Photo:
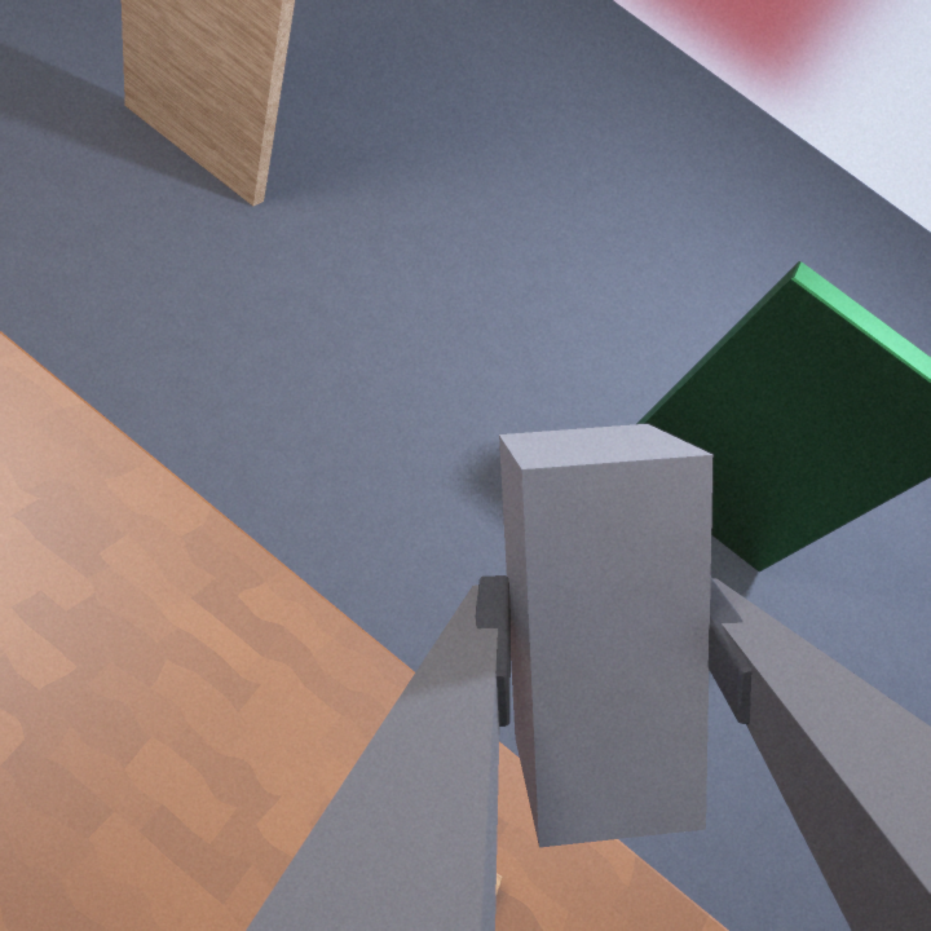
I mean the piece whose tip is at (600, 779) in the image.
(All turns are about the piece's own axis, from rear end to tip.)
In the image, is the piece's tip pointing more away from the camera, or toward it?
away

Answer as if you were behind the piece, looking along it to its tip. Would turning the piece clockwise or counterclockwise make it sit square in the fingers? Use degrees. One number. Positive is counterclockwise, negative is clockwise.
-7.8

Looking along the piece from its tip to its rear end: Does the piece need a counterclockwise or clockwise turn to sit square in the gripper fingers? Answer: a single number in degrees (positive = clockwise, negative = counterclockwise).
-7.8

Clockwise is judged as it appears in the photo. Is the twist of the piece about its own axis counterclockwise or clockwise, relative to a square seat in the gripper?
counterclockwise

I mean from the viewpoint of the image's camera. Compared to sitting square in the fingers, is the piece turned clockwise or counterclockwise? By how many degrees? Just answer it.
7.8° counterclockwise
